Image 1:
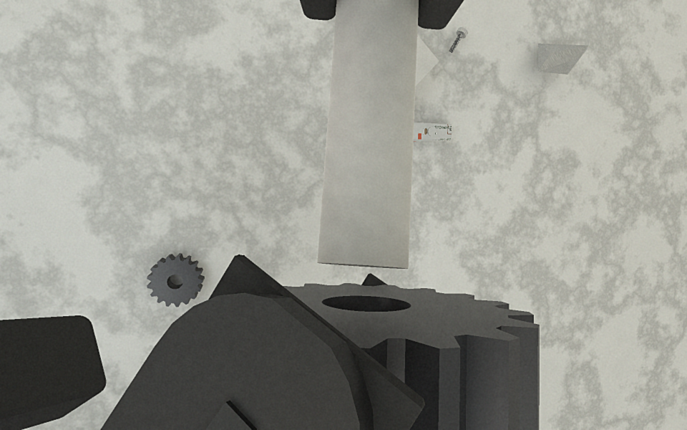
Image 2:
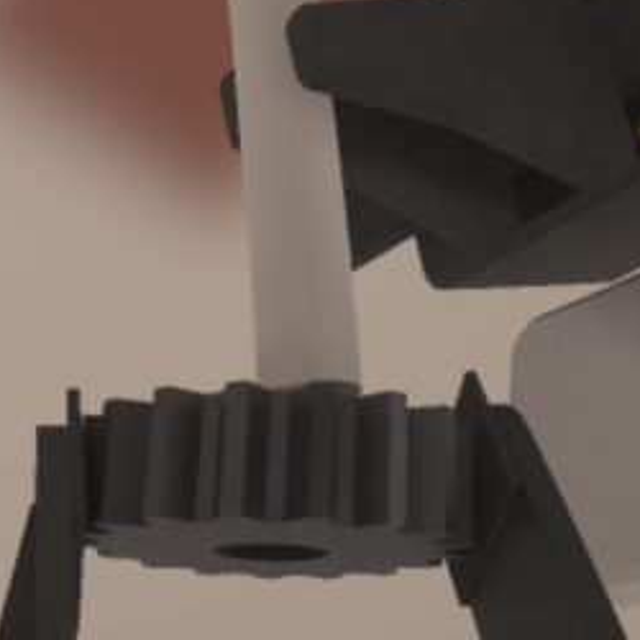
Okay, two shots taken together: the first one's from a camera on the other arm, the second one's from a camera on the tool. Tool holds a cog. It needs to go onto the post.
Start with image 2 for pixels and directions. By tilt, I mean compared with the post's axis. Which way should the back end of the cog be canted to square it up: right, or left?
It should be canted right.
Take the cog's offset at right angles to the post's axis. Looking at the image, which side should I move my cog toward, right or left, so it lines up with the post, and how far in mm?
Right, 3.7 mm
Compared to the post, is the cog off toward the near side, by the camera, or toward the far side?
Toward the near side, 1.4 mm.
